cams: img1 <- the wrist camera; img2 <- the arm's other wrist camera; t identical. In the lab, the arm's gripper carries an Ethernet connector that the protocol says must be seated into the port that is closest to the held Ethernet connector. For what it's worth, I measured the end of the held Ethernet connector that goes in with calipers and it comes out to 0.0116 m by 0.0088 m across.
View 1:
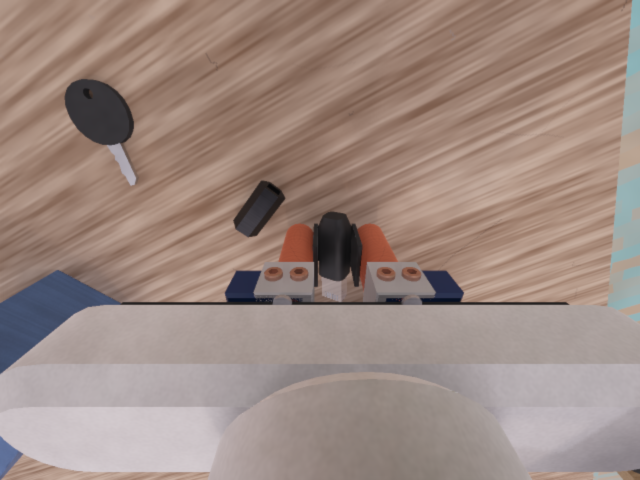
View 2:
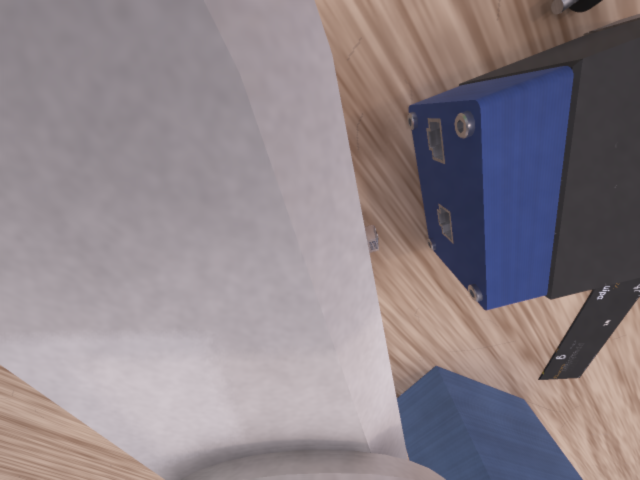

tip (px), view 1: (334, 295)
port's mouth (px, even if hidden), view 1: (337, 338)
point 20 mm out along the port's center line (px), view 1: (335, 312)
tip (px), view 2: (376, 237)
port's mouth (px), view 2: (446, 223)
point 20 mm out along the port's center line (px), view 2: (396, 238)
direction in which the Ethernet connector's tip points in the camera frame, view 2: [0.96, -0.25, -0.11]
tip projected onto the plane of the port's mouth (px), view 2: (440, 217)
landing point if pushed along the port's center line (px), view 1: (337, 331)
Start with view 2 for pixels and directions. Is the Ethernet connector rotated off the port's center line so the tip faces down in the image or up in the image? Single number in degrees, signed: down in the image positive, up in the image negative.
3
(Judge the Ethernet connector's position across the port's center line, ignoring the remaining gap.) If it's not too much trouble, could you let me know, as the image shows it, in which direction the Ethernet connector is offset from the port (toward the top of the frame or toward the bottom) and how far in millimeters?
Toward the top of the frame, 2.8 mm
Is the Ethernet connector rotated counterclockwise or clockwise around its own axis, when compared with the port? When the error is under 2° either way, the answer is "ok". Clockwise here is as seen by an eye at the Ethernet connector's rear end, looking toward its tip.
clockwise
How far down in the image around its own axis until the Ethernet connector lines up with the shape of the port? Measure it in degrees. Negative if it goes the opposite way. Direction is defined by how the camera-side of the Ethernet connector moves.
-31
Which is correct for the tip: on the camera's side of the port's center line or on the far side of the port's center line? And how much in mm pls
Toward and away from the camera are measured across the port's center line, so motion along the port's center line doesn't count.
far side, 4.2 mm
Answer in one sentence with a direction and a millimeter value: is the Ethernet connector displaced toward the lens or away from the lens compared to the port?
It is displaced 4.2 mm away from the lens.
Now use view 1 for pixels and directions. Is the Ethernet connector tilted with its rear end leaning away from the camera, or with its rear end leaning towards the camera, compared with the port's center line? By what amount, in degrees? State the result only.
0°
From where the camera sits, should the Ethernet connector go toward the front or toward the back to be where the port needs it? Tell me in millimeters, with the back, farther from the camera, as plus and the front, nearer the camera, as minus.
-5.0 mm
